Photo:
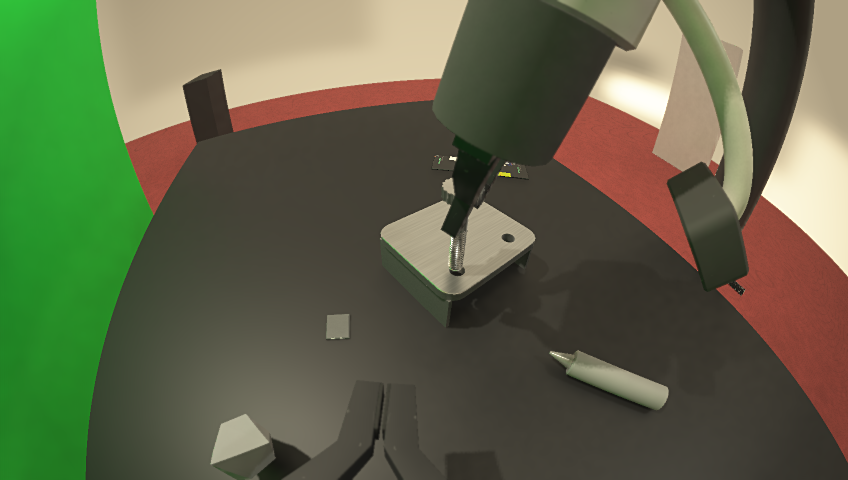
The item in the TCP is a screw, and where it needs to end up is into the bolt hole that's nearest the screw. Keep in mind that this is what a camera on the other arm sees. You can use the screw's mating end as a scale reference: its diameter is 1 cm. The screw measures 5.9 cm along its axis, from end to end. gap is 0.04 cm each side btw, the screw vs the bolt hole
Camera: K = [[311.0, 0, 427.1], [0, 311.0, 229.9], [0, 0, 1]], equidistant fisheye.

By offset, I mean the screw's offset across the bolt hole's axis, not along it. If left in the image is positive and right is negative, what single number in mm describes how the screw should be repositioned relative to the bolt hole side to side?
-1.6 mm

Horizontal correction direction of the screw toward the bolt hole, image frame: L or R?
R
